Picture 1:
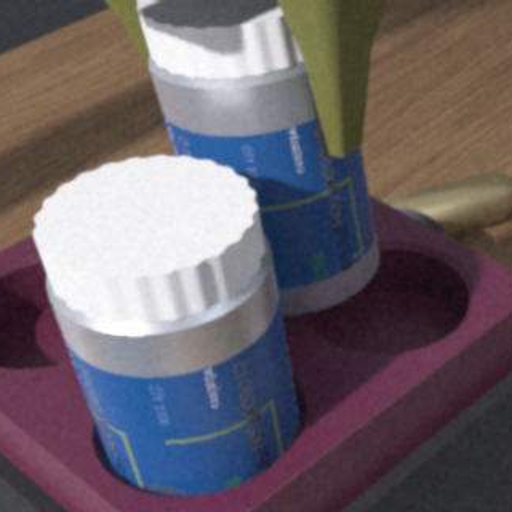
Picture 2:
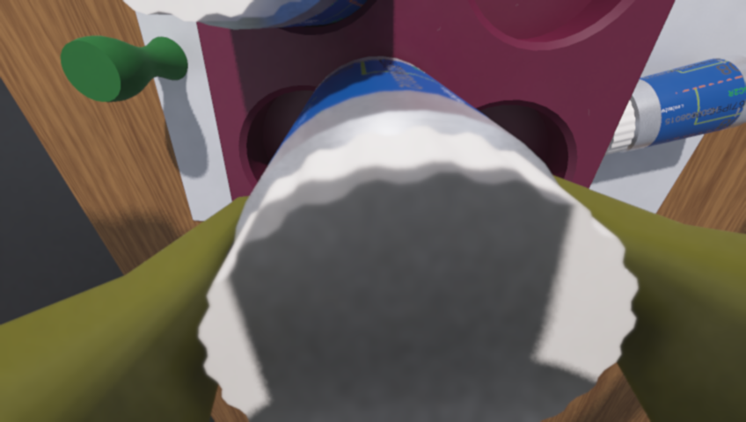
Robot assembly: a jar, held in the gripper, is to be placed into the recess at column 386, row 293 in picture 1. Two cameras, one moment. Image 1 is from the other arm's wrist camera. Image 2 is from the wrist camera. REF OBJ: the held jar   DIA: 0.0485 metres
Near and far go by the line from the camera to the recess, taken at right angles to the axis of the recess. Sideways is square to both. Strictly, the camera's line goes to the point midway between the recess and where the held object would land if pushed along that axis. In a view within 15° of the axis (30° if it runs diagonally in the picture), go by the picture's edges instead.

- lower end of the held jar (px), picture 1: (299, 271)
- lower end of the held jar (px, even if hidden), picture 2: (376, 135)
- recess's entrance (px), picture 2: (311, 162)
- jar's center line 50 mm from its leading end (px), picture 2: (390, 212)
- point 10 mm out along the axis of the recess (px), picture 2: (305, 173)
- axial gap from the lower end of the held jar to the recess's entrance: 0.39 cm
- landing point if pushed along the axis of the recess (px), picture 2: (377, 132)
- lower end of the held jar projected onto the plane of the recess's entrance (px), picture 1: (300, 281)
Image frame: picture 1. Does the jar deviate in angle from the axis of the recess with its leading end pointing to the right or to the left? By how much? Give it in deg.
right, 4.2°
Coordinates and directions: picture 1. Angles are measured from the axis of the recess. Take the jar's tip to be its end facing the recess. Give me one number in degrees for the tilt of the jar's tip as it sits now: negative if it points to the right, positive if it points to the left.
-4.2°
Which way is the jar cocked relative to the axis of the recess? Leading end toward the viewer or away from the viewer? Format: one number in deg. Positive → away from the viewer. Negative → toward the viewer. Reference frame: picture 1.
-3.8
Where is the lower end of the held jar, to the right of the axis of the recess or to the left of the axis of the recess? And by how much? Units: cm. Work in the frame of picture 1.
left, 2.50 cm
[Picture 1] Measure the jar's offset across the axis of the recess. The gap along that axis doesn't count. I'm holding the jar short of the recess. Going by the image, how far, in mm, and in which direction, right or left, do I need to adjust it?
25.0 mm, right
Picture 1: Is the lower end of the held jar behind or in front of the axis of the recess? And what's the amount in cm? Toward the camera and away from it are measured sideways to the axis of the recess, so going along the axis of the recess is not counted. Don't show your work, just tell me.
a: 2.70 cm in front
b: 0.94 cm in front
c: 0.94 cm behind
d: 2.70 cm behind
c
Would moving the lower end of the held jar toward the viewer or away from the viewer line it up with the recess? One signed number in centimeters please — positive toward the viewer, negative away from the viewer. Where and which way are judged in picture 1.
0.94
